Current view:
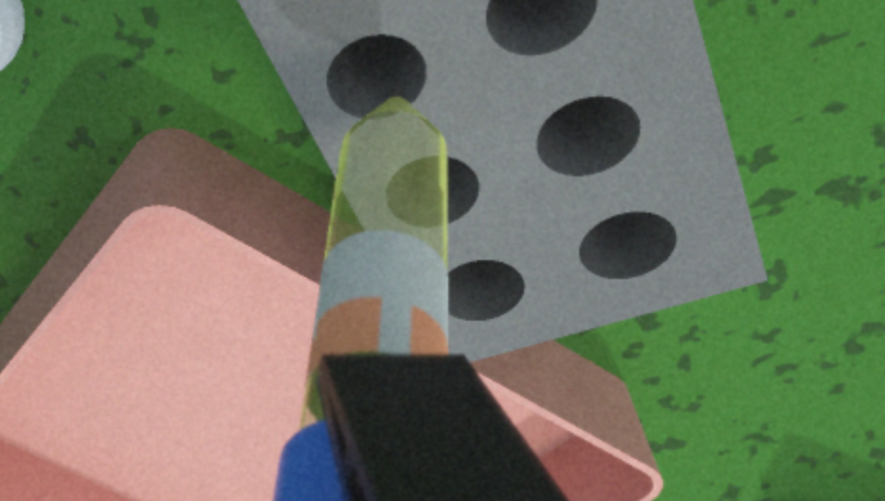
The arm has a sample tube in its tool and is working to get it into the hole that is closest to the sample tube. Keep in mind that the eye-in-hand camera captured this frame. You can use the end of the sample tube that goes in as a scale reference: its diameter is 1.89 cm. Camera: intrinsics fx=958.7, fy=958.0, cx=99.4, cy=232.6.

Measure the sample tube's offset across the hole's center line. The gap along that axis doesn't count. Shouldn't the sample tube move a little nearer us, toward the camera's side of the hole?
Yes

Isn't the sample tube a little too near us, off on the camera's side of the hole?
No

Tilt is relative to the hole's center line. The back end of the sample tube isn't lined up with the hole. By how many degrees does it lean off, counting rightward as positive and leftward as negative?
-8°

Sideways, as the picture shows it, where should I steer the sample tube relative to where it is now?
Further left

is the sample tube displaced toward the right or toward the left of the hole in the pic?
toward the right

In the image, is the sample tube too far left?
No
